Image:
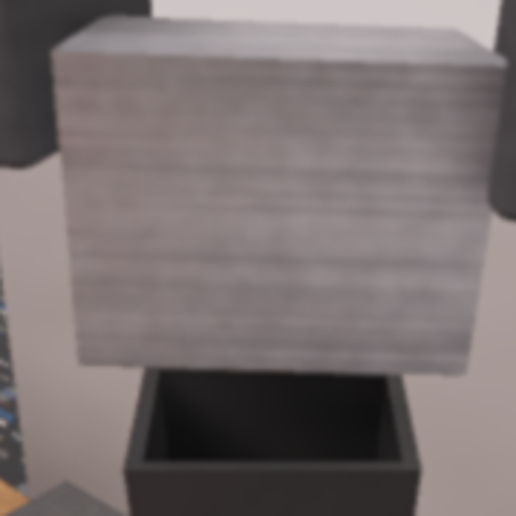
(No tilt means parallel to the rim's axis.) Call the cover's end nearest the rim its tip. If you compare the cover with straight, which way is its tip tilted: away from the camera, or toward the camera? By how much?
Toward the camera, 8 degrees
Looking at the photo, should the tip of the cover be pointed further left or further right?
It should be pointed further right.
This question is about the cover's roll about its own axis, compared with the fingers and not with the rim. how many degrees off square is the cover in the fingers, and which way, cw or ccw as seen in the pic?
13° ccw
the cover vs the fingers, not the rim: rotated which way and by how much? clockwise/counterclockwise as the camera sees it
counterclockwise, 13°
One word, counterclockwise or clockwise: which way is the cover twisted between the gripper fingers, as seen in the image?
counterclockwise
